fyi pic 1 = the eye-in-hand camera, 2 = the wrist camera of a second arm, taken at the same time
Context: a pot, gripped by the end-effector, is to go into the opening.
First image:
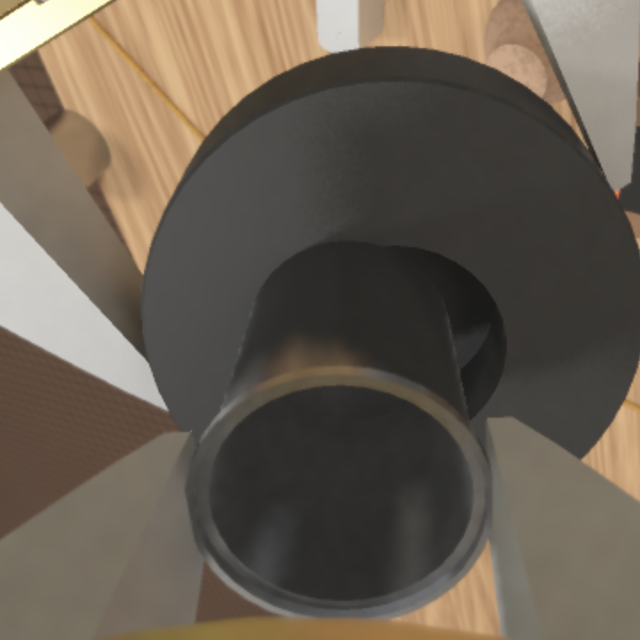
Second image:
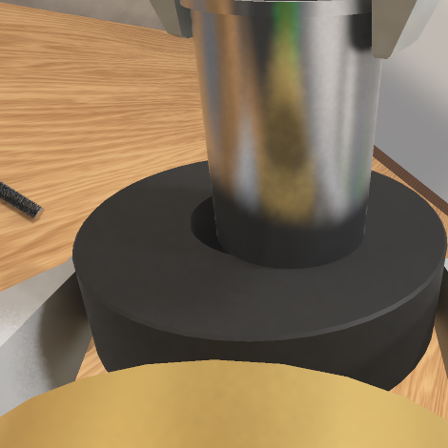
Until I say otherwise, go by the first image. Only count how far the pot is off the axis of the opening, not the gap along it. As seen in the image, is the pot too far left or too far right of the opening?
Too far left
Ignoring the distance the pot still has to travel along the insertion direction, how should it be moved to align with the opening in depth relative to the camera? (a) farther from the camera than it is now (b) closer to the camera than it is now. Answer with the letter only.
a
